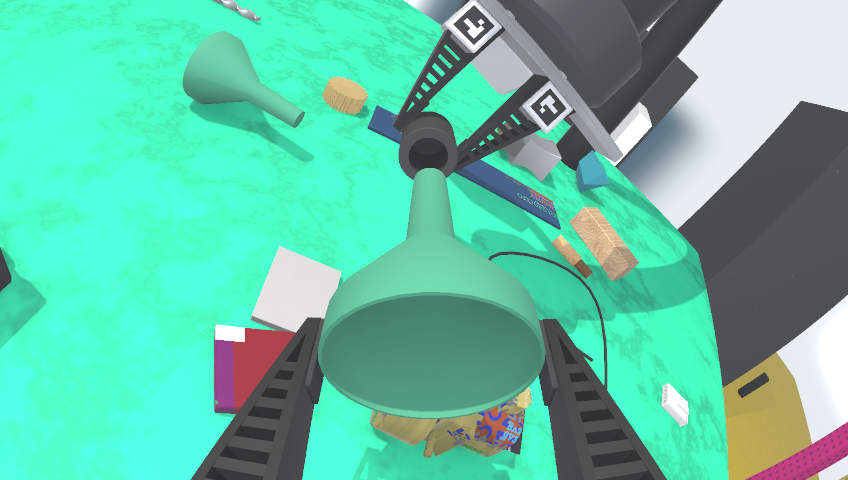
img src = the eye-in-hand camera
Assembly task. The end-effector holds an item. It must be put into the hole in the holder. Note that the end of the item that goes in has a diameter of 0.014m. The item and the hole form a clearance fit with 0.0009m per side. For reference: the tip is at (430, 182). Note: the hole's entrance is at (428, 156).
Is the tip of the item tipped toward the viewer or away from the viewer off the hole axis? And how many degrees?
Toward, 8°
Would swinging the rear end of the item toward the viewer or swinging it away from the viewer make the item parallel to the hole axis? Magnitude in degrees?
Toward, 8°
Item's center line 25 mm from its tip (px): (430, 226)
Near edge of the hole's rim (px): (427, 137)
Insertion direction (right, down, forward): [0.00, -0.53, 0.85]
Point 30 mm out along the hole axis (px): (428, 186)
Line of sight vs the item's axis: 31°
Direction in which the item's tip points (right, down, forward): [0.00, -0.64, 0.77]
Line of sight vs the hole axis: 19°
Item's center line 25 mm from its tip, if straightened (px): (430, 216)
